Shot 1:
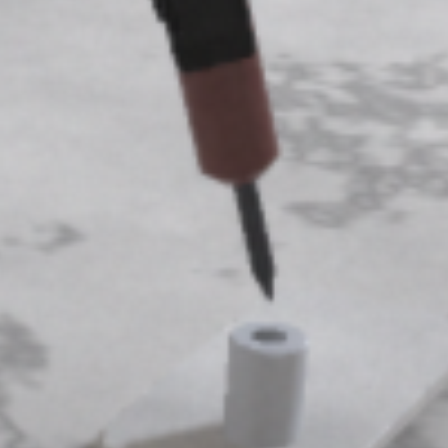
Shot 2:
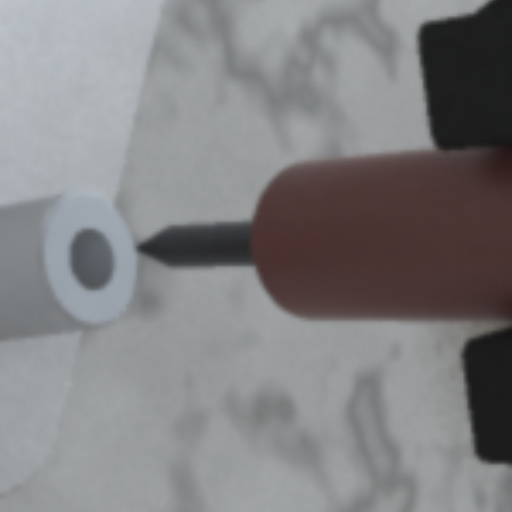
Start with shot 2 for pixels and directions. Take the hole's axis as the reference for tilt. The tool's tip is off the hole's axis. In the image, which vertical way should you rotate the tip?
Down

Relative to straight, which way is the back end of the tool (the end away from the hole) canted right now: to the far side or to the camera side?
Camera side
